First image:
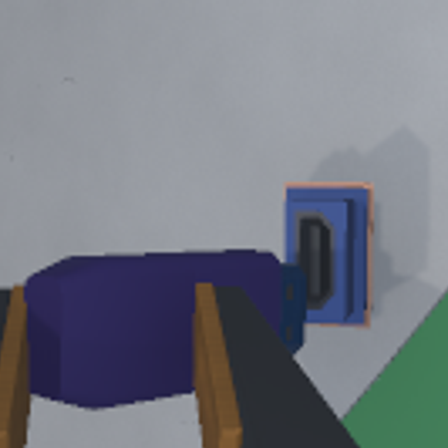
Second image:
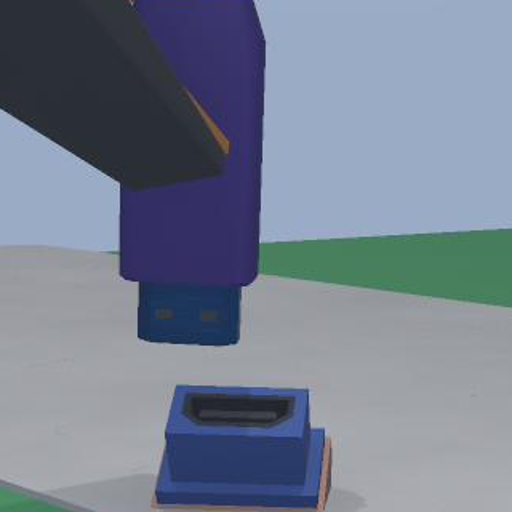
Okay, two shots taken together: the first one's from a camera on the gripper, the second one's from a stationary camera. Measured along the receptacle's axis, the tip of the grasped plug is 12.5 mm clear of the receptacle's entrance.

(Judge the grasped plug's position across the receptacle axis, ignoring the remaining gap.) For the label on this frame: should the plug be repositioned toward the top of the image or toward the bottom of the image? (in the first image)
Top
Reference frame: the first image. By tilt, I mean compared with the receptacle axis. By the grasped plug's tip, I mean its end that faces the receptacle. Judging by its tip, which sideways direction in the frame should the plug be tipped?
Left
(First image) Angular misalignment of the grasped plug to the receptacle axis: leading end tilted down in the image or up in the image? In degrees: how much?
1° down
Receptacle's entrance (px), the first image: [315, 261]
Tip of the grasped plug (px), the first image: [295, 309]
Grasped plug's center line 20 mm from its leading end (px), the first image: [204, 319]
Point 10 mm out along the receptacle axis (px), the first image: [303, 266]
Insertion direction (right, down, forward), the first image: [0.40, -0.09, 0.91]
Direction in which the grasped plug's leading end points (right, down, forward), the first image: [0.78, -0.04, 0.63]
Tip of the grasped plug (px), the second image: [187, 341]
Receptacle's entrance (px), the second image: [237, 410]
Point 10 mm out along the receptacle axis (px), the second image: [233, 359]
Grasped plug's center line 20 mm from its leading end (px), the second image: [191, 199]
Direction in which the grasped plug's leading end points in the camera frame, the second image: [-0.06, 0.98, 0.20]
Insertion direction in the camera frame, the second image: [-0.02, 0.78, 0.62]
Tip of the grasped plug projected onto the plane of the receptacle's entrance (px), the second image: [195, 406]
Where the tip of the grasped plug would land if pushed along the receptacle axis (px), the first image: [310, 298]
